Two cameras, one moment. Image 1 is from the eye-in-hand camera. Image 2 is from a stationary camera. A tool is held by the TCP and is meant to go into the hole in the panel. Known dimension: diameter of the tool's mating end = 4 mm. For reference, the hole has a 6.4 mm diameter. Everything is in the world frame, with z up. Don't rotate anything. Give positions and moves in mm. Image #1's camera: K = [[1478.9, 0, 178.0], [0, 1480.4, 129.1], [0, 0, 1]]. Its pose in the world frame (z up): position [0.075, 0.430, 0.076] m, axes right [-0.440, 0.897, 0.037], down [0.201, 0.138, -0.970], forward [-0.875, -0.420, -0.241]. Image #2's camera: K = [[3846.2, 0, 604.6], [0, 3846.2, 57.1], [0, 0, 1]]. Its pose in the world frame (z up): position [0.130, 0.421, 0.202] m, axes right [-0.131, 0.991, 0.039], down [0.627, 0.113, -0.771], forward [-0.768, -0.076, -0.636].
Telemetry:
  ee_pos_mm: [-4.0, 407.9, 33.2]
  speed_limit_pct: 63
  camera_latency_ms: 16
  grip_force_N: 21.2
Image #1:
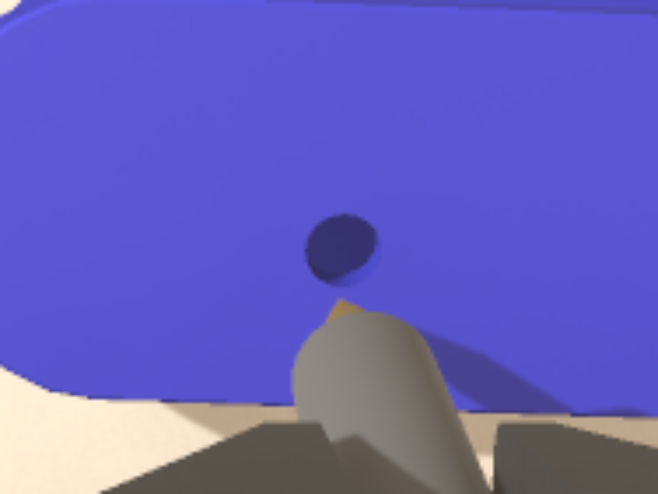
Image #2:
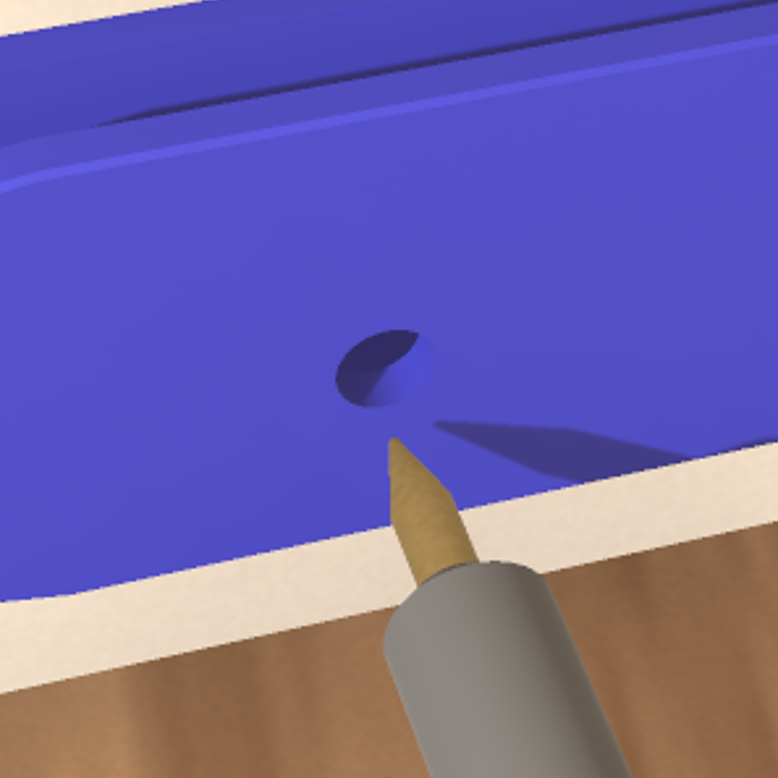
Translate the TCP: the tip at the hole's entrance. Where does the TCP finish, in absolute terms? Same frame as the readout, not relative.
[-6.6, 406.9, 36.8]
